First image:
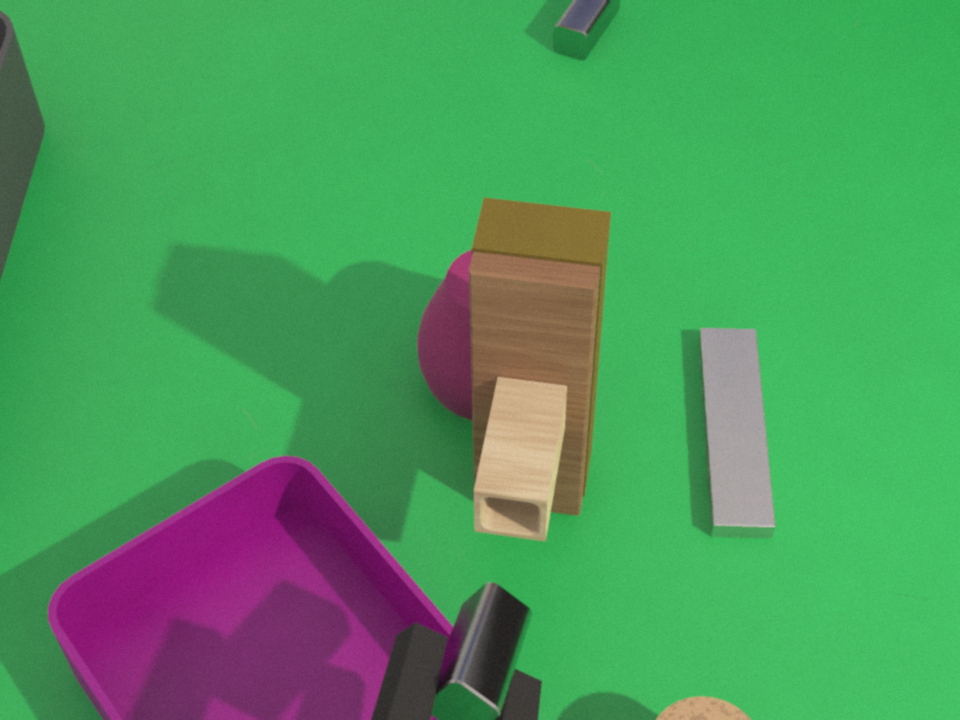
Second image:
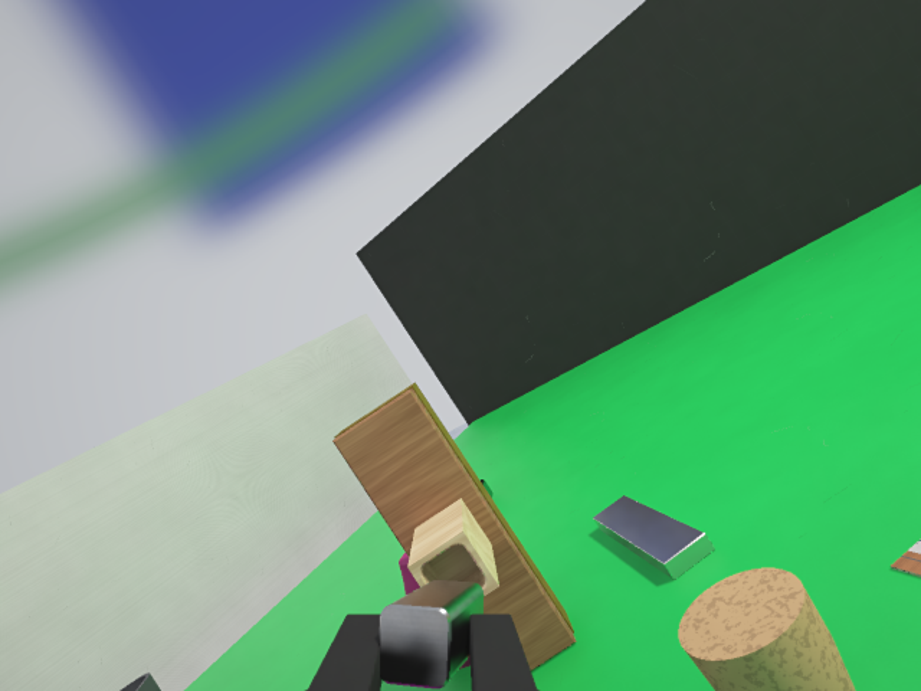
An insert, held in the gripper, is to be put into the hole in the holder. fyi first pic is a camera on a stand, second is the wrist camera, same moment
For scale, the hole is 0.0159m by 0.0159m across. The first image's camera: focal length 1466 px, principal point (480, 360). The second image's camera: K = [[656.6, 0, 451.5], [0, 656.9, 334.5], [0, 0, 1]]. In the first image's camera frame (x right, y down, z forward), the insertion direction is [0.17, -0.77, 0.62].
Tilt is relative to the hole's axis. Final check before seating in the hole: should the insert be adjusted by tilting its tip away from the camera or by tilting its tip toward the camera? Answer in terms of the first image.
It should be adjusted by tilting its tip 17.2° toward the camera.

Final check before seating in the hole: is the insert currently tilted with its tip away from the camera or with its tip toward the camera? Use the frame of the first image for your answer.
It is tilted with its tip 17.2° away from the camera.

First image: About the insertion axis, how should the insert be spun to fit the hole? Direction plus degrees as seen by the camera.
CCW 33.3°

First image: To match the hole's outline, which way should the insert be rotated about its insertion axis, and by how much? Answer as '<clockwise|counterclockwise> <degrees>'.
counterclockwise 33.3

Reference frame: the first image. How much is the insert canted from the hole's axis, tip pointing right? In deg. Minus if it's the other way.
6.2

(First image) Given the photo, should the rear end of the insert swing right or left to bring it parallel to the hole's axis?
right

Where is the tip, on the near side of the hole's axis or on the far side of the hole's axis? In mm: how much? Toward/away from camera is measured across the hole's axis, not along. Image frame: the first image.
near side, 2 mm

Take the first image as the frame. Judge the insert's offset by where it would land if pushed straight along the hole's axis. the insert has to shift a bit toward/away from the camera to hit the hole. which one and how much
away, 2 mm
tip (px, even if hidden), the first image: (496, 609)
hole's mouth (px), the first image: (510, 516)
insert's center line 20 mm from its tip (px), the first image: (478, 661)
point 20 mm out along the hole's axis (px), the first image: (498, 577)
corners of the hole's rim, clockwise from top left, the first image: (481, 497), (538, 504), (537, 535), (482, 528)
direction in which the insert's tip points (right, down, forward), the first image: [0.24, -0.53, 0.81]
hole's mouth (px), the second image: (453, 576)
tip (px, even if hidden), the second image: (454, 612)
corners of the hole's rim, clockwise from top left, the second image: (417, 569), (460, 541), (489, 584), (446, 612)
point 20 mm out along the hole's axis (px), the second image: (453, 603)
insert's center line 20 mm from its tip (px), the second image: (435, 628)
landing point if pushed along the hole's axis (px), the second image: (454, 570)
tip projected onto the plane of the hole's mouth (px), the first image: (514, 514)

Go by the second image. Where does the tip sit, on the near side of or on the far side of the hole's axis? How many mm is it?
near side, 2 mm
